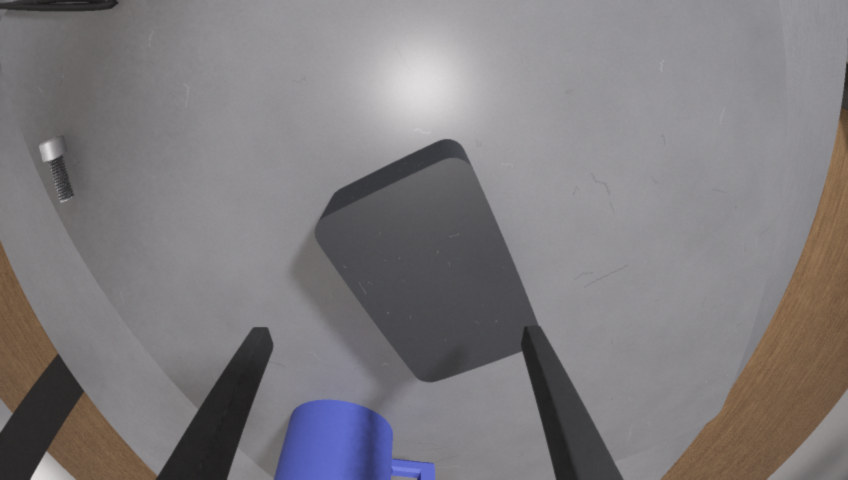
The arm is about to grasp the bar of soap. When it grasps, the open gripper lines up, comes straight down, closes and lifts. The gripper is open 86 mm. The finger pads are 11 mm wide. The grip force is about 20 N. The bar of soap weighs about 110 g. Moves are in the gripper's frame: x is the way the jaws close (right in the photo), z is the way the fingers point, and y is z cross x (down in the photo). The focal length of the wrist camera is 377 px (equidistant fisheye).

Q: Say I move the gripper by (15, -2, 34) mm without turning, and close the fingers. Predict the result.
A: It's held firmly, and lifts cleanly.
